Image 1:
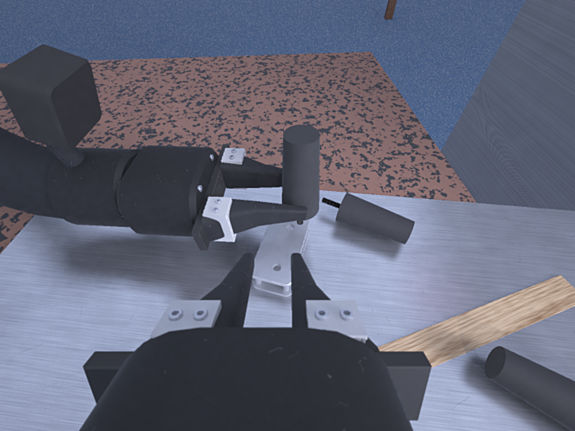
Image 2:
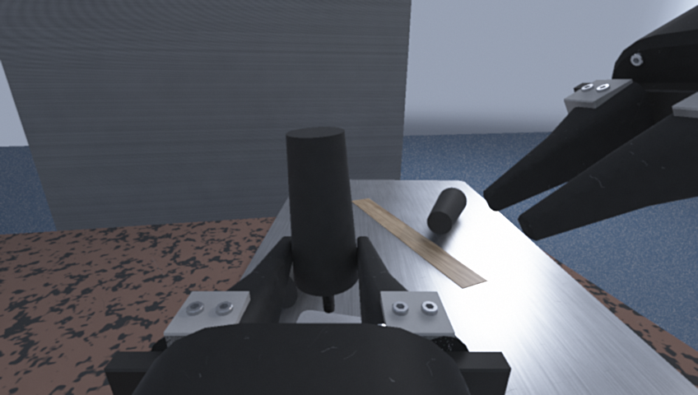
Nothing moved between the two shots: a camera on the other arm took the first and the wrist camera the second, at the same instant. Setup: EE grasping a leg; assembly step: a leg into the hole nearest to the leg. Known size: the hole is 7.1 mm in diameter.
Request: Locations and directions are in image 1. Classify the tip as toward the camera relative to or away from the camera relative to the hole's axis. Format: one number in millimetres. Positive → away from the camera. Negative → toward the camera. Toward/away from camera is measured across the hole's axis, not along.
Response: 0.0

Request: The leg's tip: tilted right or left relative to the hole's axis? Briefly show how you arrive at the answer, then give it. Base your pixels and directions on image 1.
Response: Tip at x=300, y=222
50 mm back along its center line: x=300, y=180
If it were straight, that would be at x=302, y=182
The difference has a component of 2.3 px left
At about 1.33 px/mm, that's 2.3 / 1.33 = 1.7 mm
Its rear end leans asin(1.7 / 50) = 2° that way, so its tip points right
Answer: Right

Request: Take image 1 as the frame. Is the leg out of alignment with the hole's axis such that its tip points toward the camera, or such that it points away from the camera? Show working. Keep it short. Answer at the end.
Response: If it were straight, the leg would be seen about 37° from end-on
It's seen about 40° from end-on
Its rear end leans 40 - 37 = 3° away from the camera, so its tip points toward the camera
Answer: Toward
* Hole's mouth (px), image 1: x=290, y=227
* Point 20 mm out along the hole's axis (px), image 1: x=291, y=213
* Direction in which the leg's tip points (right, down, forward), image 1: [0.03, 0.66, 0.75]
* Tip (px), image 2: x=329, y=309
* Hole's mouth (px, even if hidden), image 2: x=329, y=334
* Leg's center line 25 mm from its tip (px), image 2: x=325, y=267
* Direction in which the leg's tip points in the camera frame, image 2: [0.05, 0.93, 0.36]
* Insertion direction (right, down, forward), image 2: [0.00, 0.94, 0.33]
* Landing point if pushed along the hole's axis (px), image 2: x=329, y=322
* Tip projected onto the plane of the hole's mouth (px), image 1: x=299, y=227

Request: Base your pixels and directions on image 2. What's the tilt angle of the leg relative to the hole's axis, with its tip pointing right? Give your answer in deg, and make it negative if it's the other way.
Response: 3

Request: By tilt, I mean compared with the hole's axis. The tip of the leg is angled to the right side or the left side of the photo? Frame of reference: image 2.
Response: It is angled to the right side.
